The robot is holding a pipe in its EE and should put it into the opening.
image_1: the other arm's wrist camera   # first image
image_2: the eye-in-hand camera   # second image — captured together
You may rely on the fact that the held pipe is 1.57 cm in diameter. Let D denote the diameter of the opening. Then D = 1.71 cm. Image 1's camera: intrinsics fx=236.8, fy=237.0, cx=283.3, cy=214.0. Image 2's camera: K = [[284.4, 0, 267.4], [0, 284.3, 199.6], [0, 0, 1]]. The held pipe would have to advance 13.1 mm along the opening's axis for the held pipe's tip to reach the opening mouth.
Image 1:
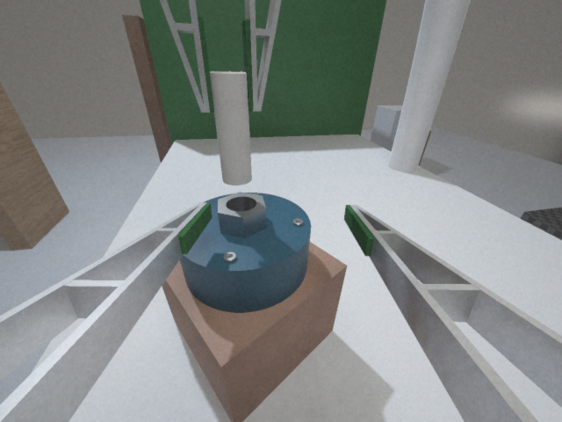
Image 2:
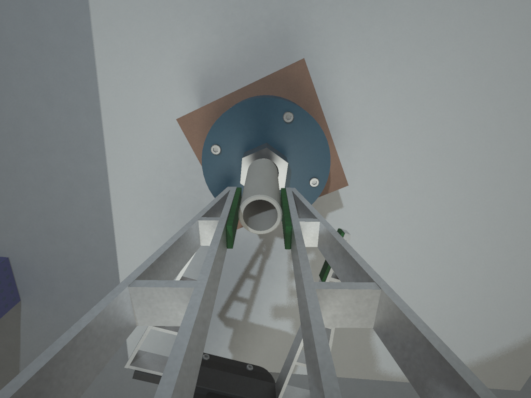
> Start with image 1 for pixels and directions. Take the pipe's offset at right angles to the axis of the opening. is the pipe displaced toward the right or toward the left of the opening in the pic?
toward the left

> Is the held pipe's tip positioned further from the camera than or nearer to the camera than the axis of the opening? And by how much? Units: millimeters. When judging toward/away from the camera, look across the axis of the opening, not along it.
3.9 mm further

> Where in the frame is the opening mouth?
(241, 203)

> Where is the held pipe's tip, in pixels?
(237, 179)

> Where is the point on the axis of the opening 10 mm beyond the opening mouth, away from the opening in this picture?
(240, 187)

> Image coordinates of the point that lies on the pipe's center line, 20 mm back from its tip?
(234, 142)

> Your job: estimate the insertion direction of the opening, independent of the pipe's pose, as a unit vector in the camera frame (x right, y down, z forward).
[-0.02, 0.85, 0.53]

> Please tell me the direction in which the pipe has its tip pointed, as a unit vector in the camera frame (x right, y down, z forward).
[-0.02, 0.85, 0.53]

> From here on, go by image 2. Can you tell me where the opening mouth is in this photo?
(263, 173)

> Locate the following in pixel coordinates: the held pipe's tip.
(262, 173)

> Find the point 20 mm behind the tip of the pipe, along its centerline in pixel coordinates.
(261, 186)

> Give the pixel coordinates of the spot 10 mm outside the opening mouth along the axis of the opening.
(263, 178)

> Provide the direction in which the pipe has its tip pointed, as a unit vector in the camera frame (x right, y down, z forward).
[0.00, -0.39, 0.92]

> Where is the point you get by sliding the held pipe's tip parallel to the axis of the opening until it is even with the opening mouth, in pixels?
(262, 166)

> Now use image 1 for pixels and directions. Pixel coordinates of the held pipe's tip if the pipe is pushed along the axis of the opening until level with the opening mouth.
(239, 200)
